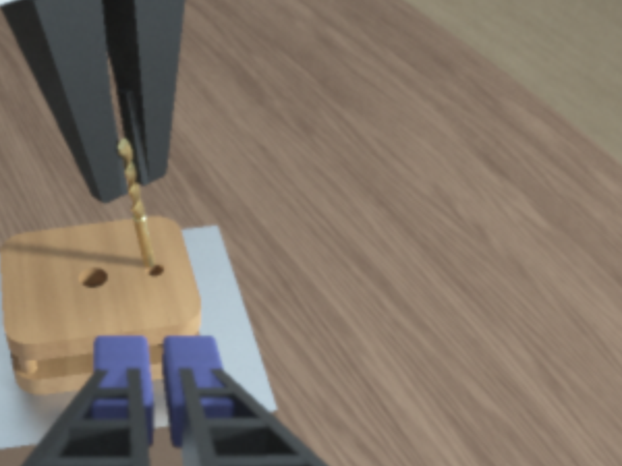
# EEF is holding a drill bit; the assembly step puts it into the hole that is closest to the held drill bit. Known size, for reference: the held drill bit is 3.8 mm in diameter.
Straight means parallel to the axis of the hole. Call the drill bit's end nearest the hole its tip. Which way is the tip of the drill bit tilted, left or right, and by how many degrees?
Right, 5 degrees

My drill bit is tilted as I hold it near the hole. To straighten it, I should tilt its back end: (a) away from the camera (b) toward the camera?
a

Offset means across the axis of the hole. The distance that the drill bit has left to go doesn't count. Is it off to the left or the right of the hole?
left

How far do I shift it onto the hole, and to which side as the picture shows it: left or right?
2 mm to the right

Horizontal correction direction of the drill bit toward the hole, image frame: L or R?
R

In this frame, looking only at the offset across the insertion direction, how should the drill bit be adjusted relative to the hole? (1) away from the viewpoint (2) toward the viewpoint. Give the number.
2

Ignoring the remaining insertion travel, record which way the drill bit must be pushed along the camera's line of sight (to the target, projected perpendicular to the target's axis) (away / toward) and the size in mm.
Toward, 2 mm

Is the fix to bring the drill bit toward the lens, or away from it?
Toward the lens, 2 mm.
